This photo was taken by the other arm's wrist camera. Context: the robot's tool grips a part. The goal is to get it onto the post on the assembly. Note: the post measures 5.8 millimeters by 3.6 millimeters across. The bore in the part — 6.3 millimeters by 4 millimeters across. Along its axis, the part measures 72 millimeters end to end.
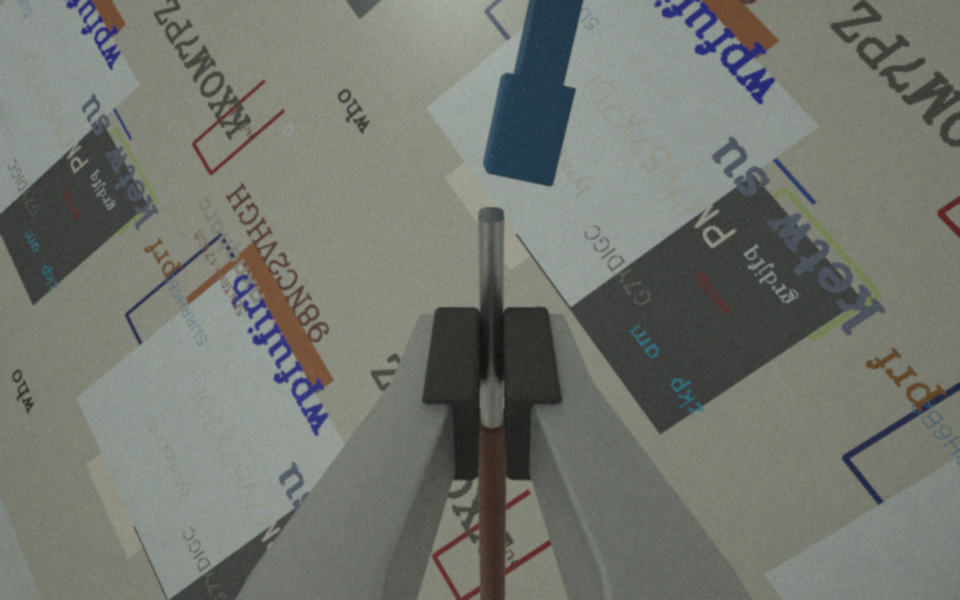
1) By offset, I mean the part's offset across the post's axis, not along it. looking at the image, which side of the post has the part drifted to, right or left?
right

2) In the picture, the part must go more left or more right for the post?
More left

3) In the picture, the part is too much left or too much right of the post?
Too much right

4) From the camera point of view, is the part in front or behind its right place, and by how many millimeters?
Behind, 9 mm

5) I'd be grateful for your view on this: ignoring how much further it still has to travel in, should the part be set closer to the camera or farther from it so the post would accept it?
closer

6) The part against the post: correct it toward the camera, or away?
toward the camera

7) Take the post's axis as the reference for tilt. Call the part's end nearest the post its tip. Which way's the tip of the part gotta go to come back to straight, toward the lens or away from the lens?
Away

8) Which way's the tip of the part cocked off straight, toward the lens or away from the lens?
Toward

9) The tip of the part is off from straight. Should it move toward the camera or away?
away

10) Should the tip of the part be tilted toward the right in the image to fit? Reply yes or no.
yes

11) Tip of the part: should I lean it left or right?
Right.
